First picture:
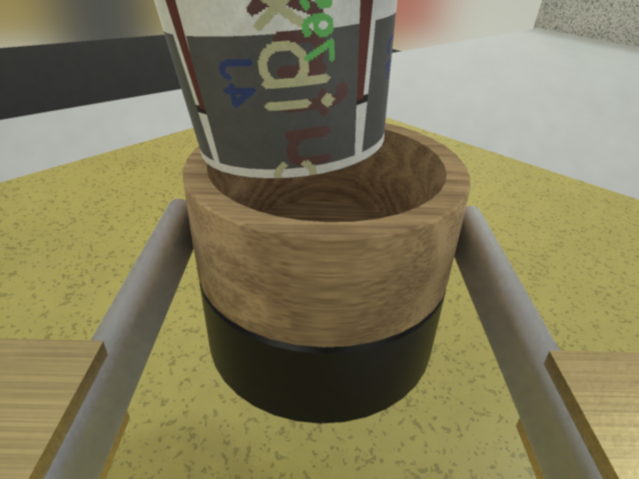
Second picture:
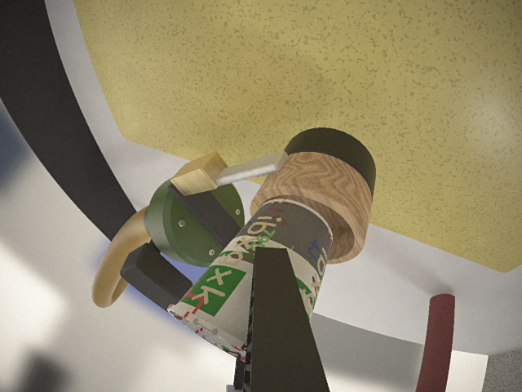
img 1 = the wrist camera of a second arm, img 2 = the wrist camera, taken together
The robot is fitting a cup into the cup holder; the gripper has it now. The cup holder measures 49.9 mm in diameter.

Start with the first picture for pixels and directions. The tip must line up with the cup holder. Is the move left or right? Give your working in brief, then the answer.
Tip at (292, 140), cup holder at (326, 160)
Gap along the axis ≈ 4.6 mm
Pushed straight in, it lands at (293, 160)
Its miss has a component of 33.7 px left
Scale that way ≈ 4.72 px/mm
Offset = 33.7 / 4.72 = 7.1 mm
Answer: Right

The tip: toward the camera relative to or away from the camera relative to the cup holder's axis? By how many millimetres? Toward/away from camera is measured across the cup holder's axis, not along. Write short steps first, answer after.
The first picture: tip at (292, 140), cup holder at (326, 160)
The second picture: tip at (293, 230), cup holder at (304, 232)
Let g be the gap along the axis, d the offset away from the first picture's camera, and s the offset to the right in the first picture
s ≈ -7.1 mm
In the first picture it looks 3.9 mm out along the axis: 0.91 g + 0.4 d + 0.02 s = 3.9
In the second picture it looks -4.9 mm across the axis (right is positive): 0.76 d + 0.65 s = -4.9
Solving: g = 4.6 mm, d = -0.4 mm
Answer: Toward, 0.4 mm

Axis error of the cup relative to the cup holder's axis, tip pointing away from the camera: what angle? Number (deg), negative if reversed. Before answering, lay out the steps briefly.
If it were straight, the cup would be seen about 69° from end-on
It's seen about 71° from end-on
Its tail end leans 71 - 69 = 2° away from the camera, so its tip points toward the camera
Answer: -2

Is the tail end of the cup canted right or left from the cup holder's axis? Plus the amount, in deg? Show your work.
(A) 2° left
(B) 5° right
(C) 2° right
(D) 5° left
Tip at (292, 140)
20 mm back along its center line: (282, 34)
If it were straight, that would be at (291, 34)
The difference has a component of 9.9 px left
At about 5.52 px/mm, that's 9.9 / 5.52 = 1.8 mm
Its tail end leans asin(1.8 / 20) = 5° that way, so its tip points right
Answer: D
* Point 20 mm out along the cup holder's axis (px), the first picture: (330, 61)
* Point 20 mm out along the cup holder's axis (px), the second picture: (289, 267)
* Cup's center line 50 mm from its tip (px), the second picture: (239, 328)
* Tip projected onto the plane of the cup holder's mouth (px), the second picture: (296, 222)
